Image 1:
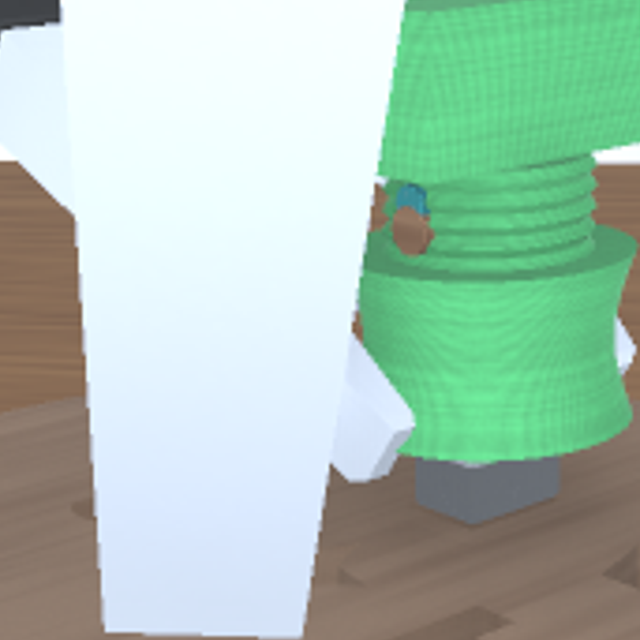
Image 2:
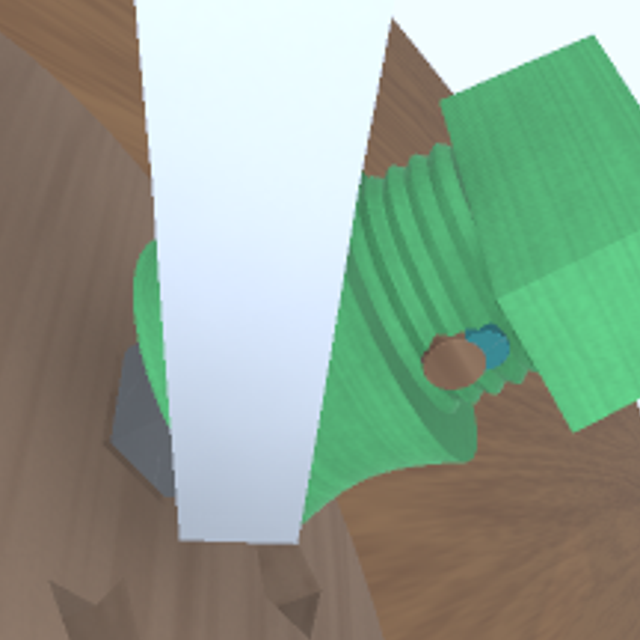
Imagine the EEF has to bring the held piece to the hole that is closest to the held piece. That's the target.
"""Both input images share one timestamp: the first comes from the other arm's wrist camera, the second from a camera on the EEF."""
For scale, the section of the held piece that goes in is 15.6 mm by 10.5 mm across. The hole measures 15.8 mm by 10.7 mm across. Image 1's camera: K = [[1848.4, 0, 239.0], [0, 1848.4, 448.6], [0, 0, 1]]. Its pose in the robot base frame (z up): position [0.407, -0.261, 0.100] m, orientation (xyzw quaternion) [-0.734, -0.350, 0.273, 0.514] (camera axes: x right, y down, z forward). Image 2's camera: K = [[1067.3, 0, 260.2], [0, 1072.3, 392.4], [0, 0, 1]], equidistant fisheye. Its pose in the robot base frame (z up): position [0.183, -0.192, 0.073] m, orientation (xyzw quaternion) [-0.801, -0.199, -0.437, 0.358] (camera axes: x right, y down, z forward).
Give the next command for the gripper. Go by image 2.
It's lined up and straight, so slide it straight in.
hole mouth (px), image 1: (487, 501)
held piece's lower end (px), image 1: (487, 500)
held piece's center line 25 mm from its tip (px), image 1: (488, 312)
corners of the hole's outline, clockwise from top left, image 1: (414, 505), (501, 476), (560, 497), (472, 527)
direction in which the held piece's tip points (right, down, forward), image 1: [0.04, 0.94, 0.33]
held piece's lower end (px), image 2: (143, 423)
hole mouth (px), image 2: (142, 424)
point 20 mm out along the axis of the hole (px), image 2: (291, 351)
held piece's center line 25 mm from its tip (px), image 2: (333, 332)
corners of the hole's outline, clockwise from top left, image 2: (121, 349), (174, 406), (165, 501), (106, 443)
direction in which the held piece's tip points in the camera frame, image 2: [-0.84, 0.40, 0.36]
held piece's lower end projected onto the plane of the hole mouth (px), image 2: (142, 424)
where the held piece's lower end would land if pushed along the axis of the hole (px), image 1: (487, 501)
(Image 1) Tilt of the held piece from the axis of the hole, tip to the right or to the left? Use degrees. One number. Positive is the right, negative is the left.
0
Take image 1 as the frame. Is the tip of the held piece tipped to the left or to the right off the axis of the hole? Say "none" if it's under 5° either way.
none
